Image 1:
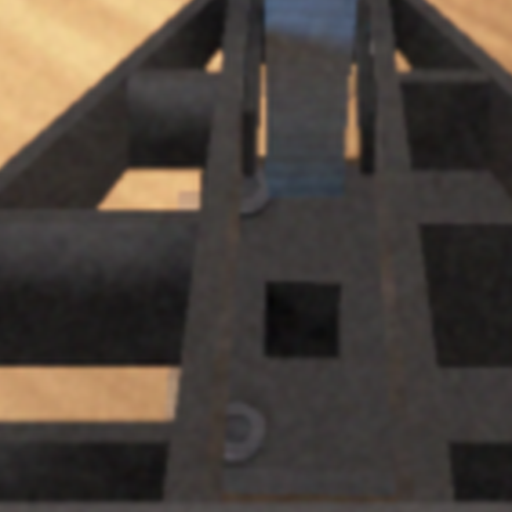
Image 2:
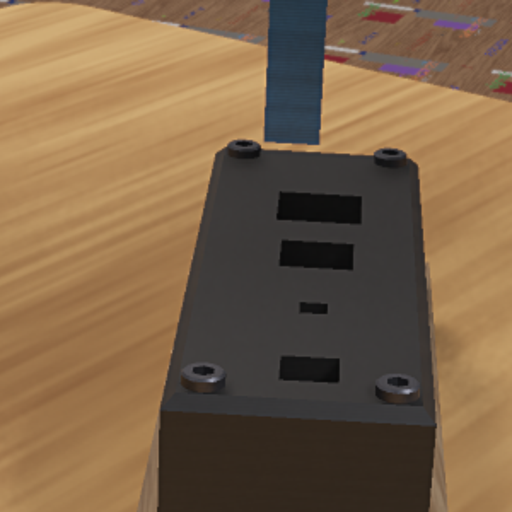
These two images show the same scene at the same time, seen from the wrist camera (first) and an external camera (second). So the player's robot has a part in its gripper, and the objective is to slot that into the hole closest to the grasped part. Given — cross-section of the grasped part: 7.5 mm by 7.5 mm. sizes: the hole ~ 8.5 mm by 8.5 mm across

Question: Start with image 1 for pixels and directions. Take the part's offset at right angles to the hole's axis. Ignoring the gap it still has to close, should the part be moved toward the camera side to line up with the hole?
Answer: Yes
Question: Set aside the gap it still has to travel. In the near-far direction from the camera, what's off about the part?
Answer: It's too far from the camera.
